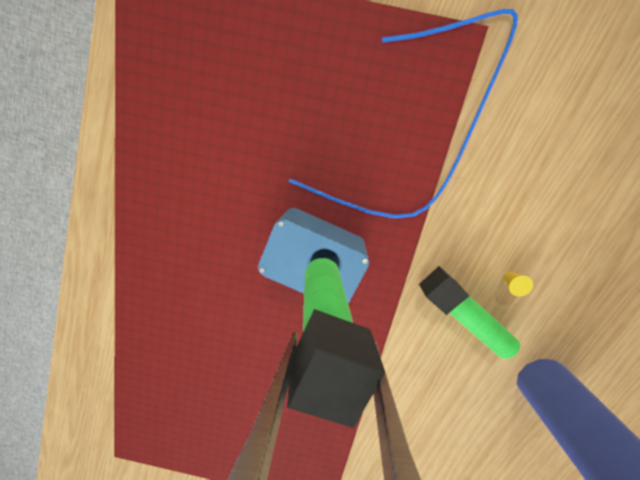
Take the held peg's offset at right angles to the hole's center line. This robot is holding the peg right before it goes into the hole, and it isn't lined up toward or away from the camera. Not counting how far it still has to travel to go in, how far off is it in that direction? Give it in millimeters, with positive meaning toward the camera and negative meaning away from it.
+5.5 mm
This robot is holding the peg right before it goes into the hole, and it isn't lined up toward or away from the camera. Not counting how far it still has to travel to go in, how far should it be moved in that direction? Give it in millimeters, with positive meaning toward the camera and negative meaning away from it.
-5.5 mm
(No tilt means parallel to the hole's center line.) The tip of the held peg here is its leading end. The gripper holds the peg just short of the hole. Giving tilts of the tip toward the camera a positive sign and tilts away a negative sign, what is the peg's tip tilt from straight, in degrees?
-2°
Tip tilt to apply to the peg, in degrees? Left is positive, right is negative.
-6°
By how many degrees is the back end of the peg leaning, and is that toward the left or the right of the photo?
6°, toward the right.
